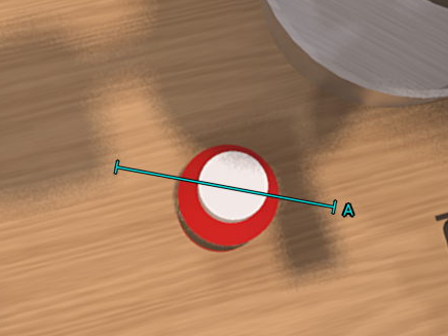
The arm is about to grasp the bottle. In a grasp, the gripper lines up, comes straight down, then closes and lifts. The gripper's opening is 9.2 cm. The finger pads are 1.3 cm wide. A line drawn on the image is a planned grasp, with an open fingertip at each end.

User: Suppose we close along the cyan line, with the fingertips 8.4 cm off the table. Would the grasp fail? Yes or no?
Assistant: No
